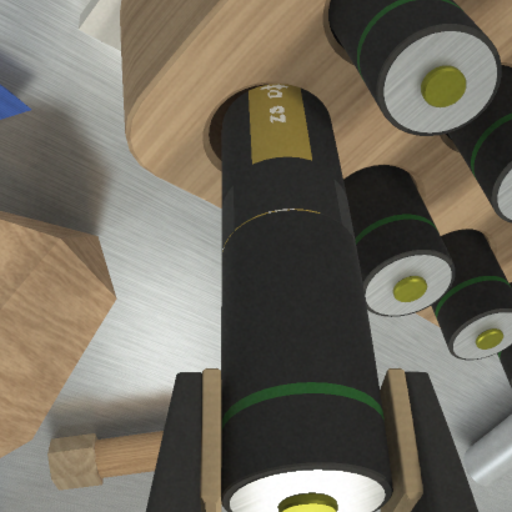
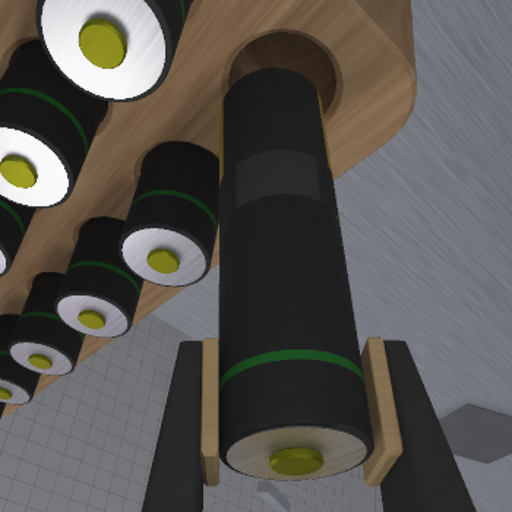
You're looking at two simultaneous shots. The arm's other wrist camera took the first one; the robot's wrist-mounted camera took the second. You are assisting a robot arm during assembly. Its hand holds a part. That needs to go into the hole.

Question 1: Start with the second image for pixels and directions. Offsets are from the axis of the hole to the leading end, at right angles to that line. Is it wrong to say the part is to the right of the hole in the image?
Yes
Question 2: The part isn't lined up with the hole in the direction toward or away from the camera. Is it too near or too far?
Too far
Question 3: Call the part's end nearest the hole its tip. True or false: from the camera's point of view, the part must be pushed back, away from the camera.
False
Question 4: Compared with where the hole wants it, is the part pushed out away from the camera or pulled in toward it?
Pushed out
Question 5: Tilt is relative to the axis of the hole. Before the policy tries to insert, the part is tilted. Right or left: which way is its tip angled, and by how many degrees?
Left, 8.0 degrees
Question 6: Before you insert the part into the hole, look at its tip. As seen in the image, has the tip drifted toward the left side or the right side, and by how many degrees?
The left side, 8.0 degrees
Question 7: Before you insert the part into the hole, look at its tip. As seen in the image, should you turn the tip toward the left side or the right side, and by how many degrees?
The right side, 8.0 degrees
